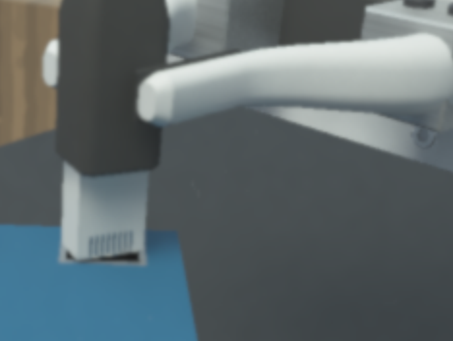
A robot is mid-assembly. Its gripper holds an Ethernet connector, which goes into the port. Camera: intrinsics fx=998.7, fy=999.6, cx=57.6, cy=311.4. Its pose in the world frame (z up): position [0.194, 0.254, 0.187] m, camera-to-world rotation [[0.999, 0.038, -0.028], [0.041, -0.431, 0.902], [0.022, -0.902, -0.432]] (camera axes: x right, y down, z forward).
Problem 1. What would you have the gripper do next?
Swing the Ethernet connector's tail end 3 degrees away from the viewer, pivoting on its tip. Turn it 23 degrees clockwise, as seen from its tail end. Then slide it straight in.
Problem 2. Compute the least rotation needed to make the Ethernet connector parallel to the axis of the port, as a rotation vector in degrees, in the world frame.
[-3, 0, 0]
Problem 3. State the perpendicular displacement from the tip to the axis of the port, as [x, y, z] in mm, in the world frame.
[0.1, 0.1, 0.0]
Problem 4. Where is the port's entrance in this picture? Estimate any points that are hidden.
(102, 253)
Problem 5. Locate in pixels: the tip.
(102, 247)
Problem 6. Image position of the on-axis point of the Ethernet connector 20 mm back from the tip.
(108, 129)
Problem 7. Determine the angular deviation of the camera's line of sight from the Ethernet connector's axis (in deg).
65
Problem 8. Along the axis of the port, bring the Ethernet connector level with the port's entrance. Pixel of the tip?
(101, 253)
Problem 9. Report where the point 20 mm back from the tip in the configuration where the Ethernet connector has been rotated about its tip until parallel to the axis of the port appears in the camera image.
(107, 127)
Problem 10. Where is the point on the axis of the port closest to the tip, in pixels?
(103, 247)
